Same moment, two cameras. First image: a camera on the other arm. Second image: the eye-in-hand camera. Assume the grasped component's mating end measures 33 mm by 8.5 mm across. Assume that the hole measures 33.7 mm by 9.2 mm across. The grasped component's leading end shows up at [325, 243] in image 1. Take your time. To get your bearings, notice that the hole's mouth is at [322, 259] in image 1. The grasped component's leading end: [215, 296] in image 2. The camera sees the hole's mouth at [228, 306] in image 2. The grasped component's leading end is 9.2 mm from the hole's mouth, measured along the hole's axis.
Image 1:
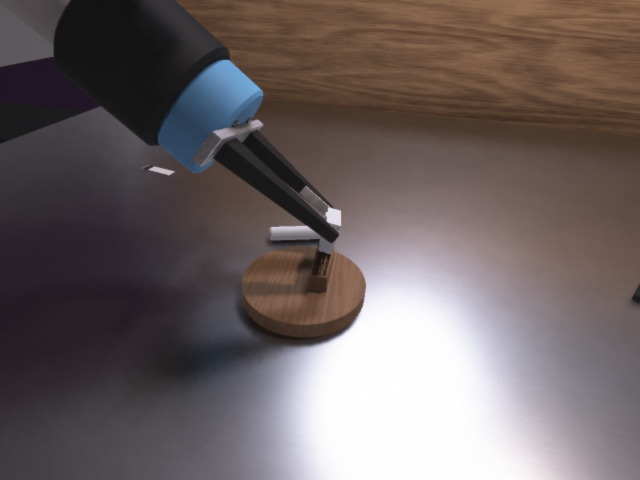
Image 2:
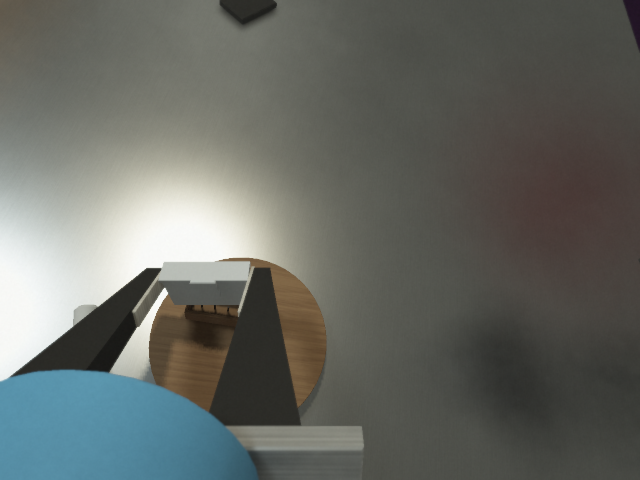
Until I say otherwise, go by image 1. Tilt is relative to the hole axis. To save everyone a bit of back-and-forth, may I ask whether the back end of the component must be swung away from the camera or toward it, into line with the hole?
Toward

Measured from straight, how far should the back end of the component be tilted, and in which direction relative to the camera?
13°, toward the camera

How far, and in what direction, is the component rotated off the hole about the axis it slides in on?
4 degrees counterclockwise

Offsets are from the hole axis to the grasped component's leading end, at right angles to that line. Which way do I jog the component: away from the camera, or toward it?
toward

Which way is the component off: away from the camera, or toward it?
away

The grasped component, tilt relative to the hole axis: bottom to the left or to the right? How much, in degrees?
left, 13 deg

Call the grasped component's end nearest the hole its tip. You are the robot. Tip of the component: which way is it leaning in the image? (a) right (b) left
b
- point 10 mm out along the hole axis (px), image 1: [323, 247]
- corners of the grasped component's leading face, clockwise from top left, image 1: [320, 233], [332, 237], [331, 254], [318, 250]
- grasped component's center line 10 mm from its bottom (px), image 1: [329, 229]
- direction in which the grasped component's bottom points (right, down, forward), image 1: [-0.28, 0.90, 0.34]
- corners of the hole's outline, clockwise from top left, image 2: [192, 290], [266, 302], [263, 322], [187, 310]
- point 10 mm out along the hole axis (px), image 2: [229, 299]
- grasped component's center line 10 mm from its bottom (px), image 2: [210, 283]
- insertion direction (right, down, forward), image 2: [-0.23, 0.42, 0.88]
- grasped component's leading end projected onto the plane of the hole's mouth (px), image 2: [215, 302]
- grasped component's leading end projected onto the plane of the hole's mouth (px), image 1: [324, 254]
